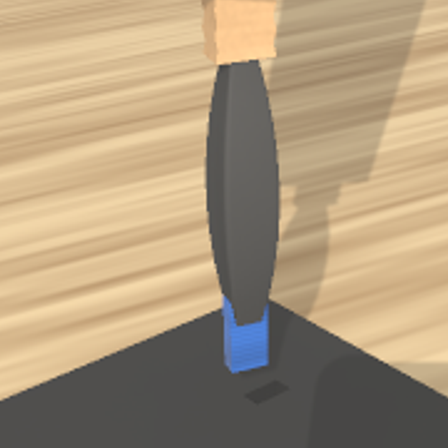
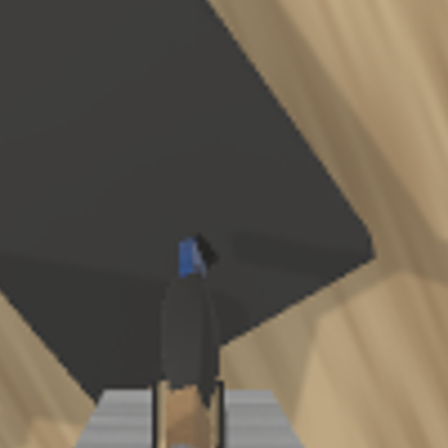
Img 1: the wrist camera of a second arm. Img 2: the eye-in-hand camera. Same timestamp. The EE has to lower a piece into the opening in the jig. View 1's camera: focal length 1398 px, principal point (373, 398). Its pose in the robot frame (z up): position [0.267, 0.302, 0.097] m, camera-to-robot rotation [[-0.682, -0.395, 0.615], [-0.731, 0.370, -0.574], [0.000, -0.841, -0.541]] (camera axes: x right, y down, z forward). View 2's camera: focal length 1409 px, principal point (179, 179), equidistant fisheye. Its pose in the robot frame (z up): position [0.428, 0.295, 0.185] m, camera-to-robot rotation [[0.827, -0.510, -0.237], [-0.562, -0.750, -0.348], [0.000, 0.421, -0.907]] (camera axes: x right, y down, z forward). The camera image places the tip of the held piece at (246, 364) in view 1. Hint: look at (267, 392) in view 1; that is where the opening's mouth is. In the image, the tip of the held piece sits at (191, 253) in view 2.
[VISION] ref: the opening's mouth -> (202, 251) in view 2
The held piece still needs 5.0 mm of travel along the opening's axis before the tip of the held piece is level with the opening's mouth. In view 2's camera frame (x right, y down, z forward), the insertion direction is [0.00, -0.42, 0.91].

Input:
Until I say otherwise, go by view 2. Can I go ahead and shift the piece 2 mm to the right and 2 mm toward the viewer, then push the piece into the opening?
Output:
Not yet. That move goes the wrong way. Roll the piece 15.9° anticlockwise, as seen from its tail end. Shift the piece 2 mm to the right and 2 mm away from the viewer. Then guide it straight in.

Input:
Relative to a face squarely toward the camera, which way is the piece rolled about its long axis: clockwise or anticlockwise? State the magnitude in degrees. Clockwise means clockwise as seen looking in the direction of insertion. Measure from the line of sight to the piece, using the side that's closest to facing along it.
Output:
Unclear from this view: somewhere between 13.0° clockwise and 24.0° anticlockwise. A closer look or another angle would help.
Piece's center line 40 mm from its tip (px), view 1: (239, 23)
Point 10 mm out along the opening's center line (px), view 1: (263, 318)
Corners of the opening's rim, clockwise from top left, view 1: (242, 395), (276, 379), (290, 388), (257, 404)
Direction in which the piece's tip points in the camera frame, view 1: [-0.03, 0.84, 0.55]
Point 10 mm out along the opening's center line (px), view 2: (203, 286)
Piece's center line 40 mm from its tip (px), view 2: (189, 427)
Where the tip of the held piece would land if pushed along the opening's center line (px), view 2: (191, 237)
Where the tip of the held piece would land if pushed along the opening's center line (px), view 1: (248, 401)
